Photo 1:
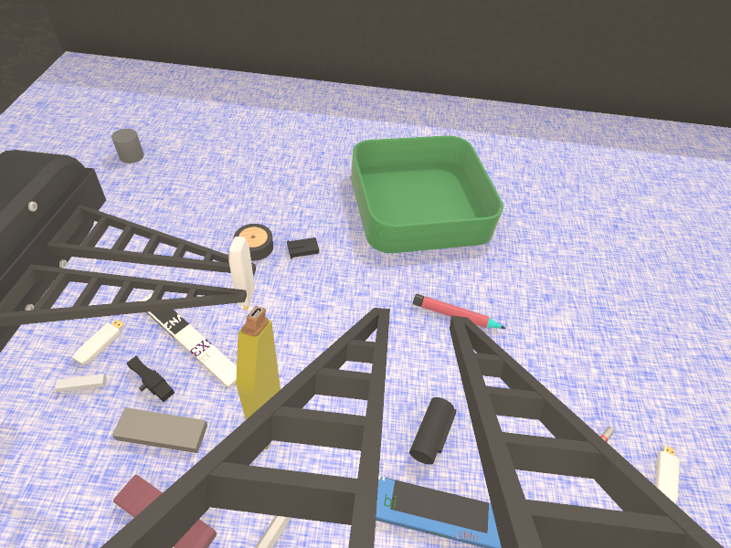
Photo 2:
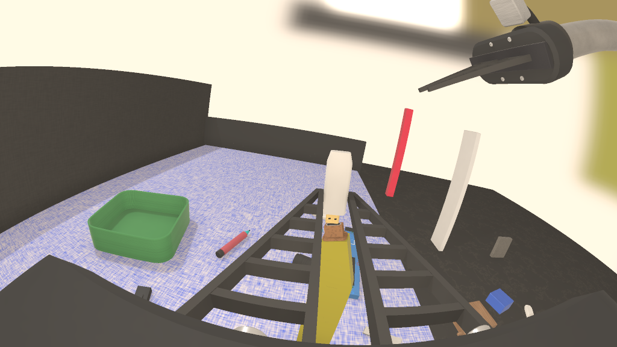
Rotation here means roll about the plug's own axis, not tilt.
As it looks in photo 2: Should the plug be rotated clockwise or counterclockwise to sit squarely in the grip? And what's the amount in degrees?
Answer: 0 deg
